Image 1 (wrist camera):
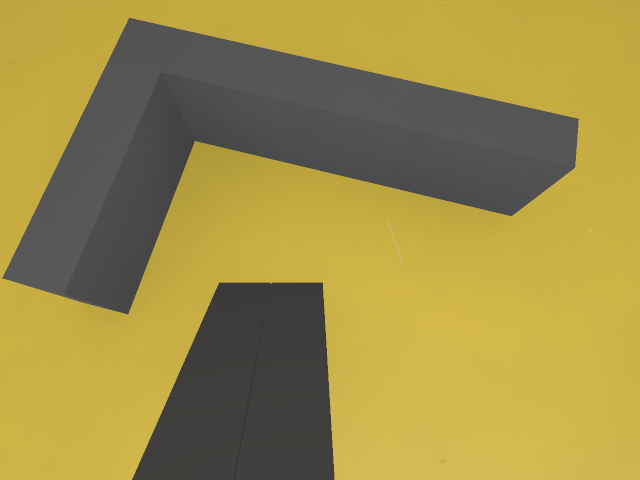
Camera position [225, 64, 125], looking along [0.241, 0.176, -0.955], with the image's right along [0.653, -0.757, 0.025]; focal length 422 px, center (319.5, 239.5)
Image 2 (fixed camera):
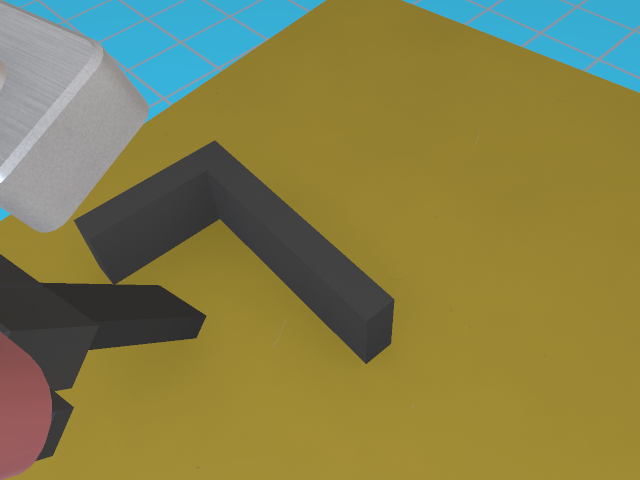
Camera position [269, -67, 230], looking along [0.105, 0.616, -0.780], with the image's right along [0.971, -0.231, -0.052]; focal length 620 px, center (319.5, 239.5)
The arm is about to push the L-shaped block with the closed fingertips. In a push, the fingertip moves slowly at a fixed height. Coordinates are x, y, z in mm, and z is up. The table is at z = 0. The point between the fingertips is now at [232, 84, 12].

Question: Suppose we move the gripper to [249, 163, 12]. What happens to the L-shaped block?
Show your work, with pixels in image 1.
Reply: The push goes from [272, 298] to [122, 93].
In image 1, it goes mostly up.
The center of mass is at [268, 147]. Projected to the push's height, it's at [270, 156].
The push's line passes left of the center of mass.
Pushing up, left of the center of mass, turns it clockwise.
Answer: It slides, and turns clockwise by about 30° (seen from above).
